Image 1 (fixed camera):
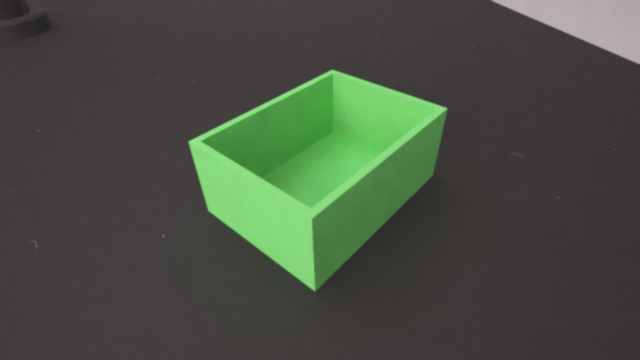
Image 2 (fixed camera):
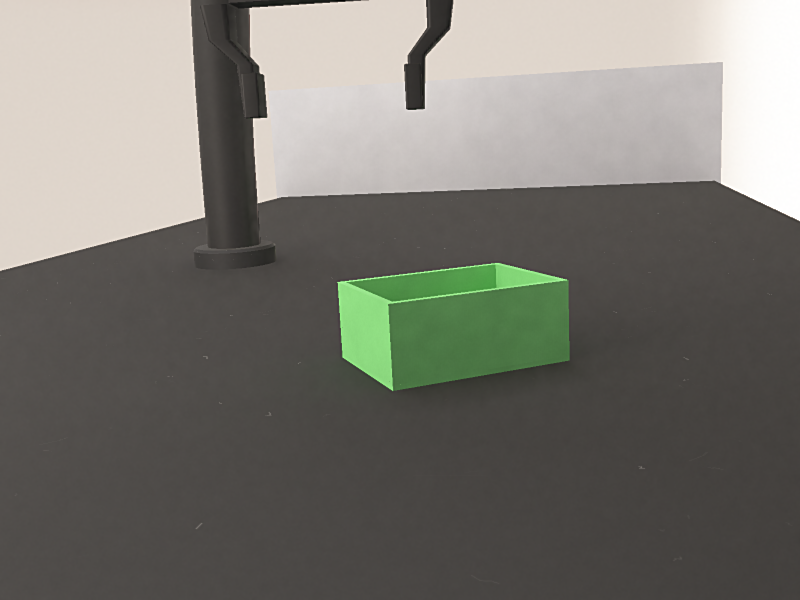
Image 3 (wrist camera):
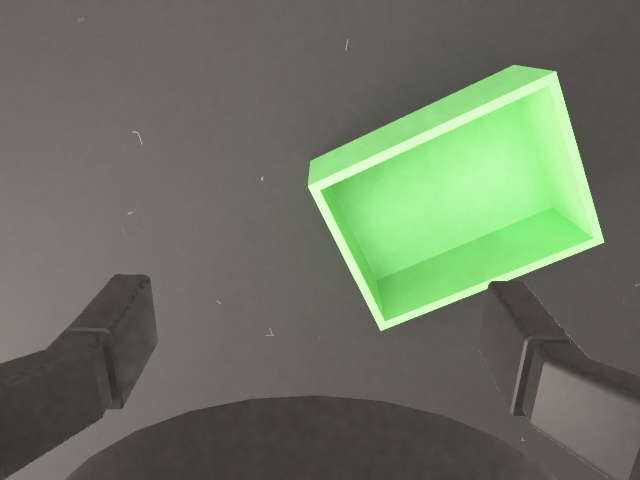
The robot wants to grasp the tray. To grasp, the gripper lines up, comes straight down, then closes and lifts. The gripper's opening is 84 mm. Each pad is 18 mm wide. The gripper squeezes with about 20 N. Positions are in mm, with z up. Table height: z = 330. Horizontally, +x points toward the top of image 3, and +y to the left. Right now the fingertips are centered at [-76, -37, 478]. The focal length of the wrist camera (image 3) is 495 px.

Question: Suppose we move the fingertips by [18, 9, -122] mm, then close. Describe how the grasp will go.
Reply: A finger hits the tray on the way in.
